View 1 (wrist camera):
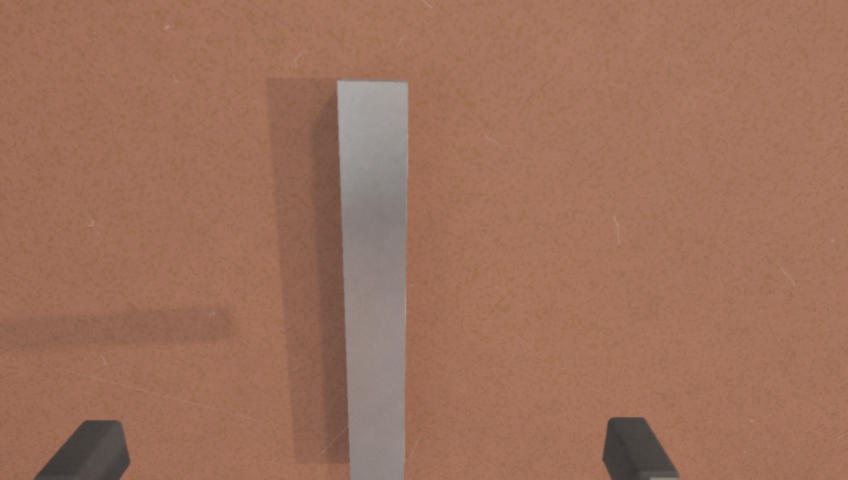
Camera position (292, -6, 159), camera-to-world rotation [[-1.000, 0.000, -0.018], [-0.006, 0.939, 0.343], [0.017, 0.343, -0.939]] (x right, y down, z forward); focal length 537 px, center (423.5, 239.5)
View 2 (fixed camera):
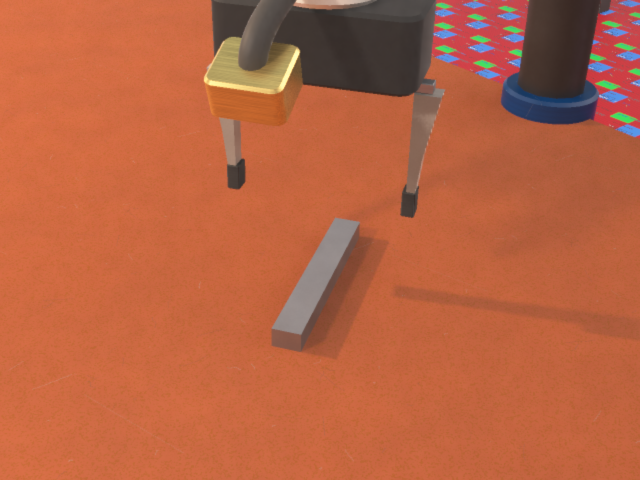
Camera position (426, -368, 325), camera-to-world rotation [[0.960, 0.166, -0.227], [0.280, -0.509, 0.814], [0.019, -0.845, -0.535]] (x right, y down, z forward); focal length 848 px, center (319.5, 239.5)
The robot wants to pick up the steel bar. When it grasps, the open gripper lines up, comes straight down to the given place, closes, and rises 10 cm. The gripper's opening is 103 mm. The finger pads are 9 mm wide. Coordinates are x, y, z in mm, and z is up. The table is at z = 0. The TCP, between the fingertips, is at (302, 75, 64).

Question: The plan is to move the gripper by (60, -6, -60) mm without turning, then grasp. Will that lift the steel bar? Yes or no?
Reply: No

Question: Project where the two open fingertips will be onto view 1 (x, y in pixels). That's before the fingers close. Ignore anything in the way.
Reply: (25, 295) and (355, 295)

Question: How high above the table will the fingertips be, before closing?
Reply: 5 mm
